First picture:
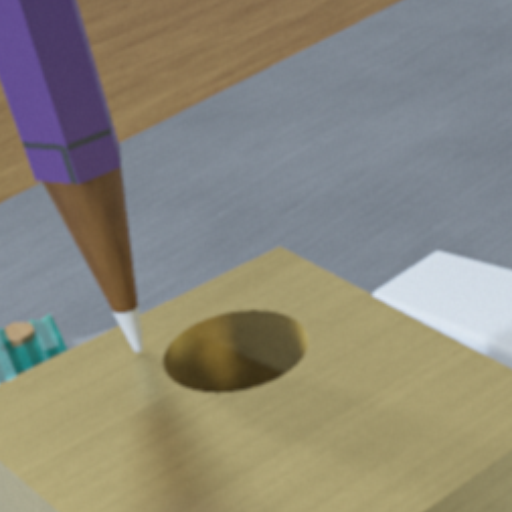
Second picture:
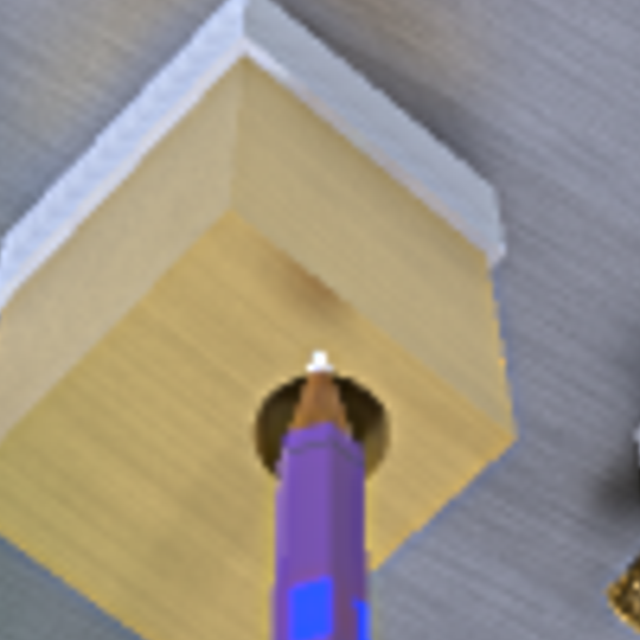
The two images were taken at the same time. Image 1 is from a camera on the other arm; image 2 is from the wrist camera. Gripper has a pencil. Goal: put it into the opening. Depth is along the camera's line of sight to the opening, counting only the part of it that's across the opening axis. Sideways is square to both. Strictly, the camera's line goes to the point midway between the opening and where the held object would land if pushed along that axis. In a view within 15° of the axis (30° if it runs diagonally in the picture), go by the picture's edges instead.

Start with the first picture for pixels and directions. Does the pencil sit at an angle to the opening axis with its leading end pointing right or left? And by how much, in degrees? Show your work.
Leading end at (138, 349)
20 mm back along its center line: (73, 145)
If it were straight, that would be at (73, 145)
The difference has a component of 0.0 px right
At about 13.02 px/mm, that's 0.0 / 13.02 = 0.0 mm
Its back end leans asin(0.0 / 20) = 0° that way
Answer: 0°
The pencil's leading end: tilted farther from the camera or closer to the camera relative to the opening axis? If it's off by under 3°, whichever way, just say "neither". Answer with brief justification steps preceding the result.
If it were straight, the pencil would be seen about 58° from end-on
It's seen about 58° from end-on
Its back end leans 58 - 58 = 0°
Answer: neither
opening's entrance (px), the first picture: (236, 349)
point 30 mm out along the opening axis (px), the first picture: (152, 22)
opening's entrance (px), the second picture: (322, 434)
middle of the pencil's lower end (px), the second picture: (320, 354)
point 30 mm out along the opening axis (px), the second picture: (322, 623)
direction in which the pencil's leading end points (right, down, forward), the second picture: [0.00, -0.39, 0.92]
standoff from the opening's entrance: 0.4 mm
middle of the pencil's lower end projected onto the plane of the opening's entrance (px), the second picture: (320, 352)
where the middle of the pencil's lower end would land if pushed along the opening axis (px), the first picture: (140, 353)
